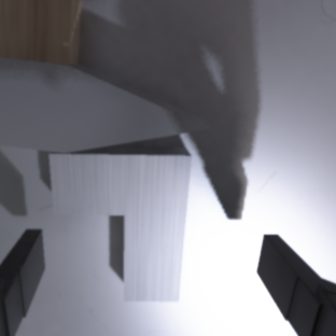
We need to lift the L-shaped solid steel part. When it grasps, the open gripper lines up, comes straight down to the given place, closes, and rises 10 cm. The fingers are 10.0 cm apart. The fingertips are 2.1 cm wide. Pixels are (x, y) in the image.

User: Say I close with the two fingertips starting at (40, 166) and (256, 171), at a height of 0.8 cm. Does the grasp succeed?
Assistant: Yes.
